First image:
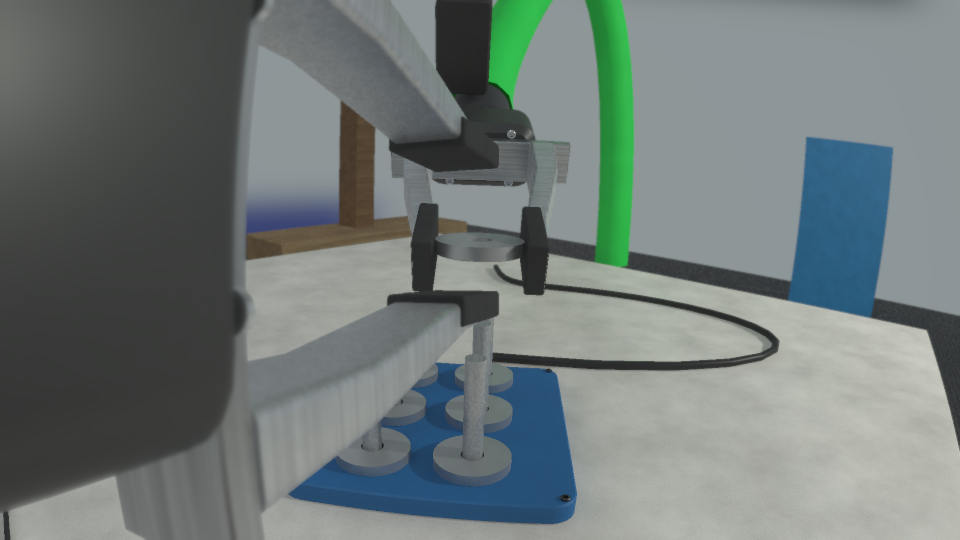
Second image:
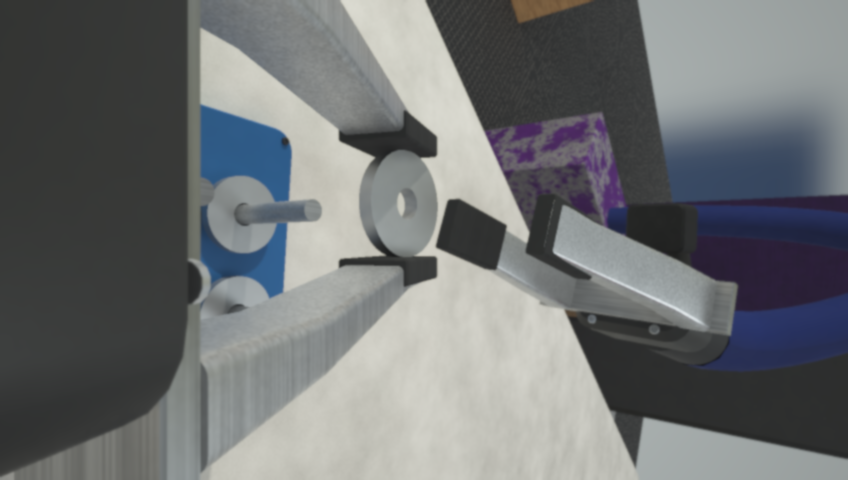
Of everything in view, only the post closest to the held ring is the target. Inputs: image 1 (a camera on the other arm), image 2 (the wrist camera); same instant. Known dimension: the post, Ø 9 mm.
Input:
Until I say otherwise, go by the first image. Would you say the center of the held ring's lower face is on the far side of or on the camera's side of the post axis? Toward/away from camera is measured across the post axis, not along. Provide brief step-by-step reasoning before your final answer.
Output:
The first image: leading end at (479, 253), post at (475, 358)
The second image: leading end at (394, 204), post at (313, 210)
Let g be the gap along the axis, d the offset away from the first image's camera, and s the offset to the right in the first image
s ≈ -0.1 mm
In the first image it looks 41.1 mm out along the axis: 0.93 g + 0.38 d = 41.1
In the second image it looks 26.7 mm out along the axis: 0.65 g - 0.75 d + 0.09 s = 26.7
Solving: g = 43.4 mm, d = 2.0 mm
Final answer: Far side
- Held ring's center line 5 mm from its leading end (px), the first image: (479, 240)
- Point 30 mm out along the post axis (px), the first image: (478, 287)
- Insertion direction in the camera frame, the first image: [-0.04, 0.97, 0.22]
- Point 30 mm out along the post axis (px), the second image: (369, 206)
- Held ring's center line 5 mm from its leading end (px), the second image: (406, 203)
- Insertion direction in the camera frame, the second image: [-0.80, 0.00, 0.60]
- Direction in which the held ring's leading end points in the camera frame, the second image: [-0.80, 0.00, 0.60]
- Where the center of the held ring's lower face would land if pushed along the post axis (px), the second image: (309, 210)
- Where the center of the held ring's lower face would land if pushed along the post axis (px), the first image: (475, 356)
